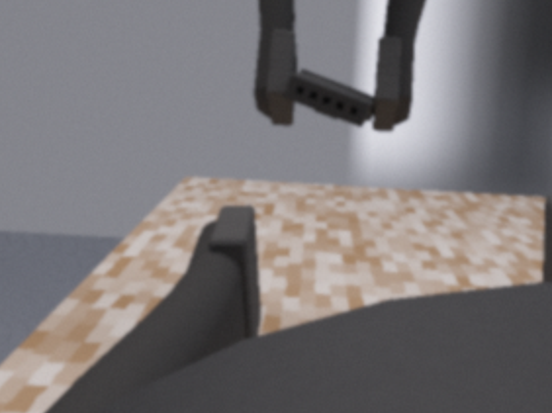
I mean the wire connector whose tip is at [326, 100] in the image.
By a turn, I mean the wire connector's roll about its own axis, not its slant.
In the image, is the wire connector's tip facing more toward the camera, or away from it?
Toward
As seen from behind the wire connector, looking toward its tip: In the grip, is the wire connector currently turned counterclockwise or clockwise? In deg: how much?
Counterclockwise, 17°
